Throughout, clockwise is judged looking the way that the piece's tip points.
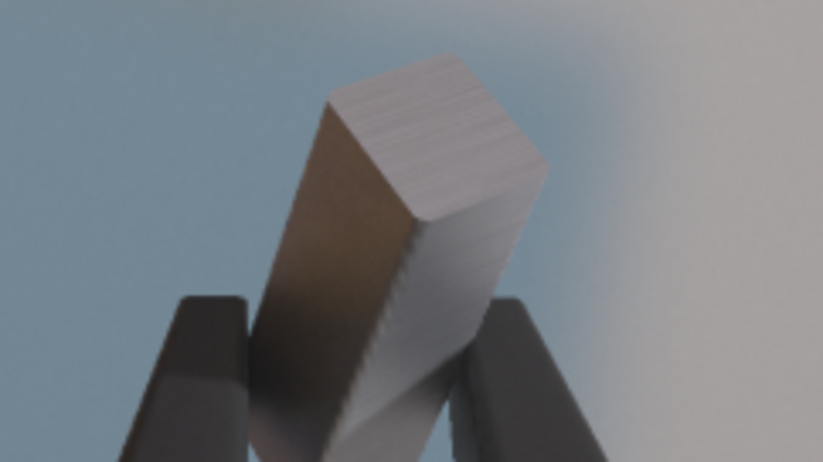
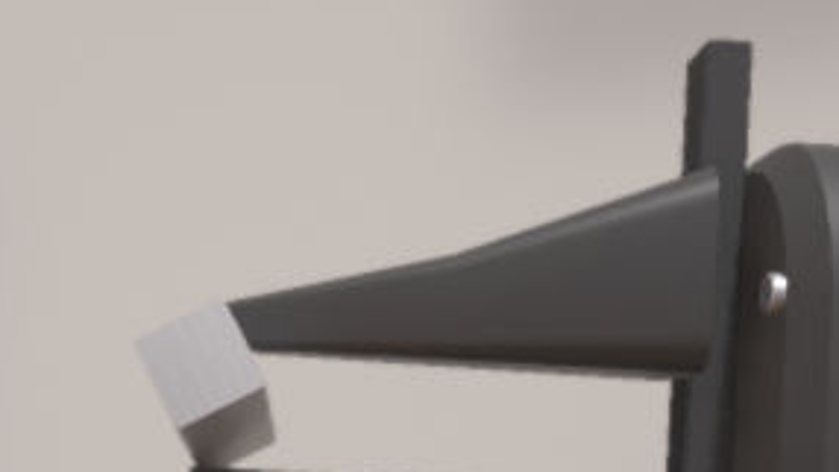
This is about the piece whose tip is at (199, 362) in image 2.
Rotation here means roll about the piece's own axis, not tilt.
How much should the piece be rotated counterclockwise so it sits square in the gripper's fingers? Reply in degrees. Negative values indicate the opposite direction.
31
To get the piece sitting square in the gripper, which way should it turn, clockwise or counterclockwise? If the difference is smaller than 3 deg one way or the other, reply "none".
Counterclockwise
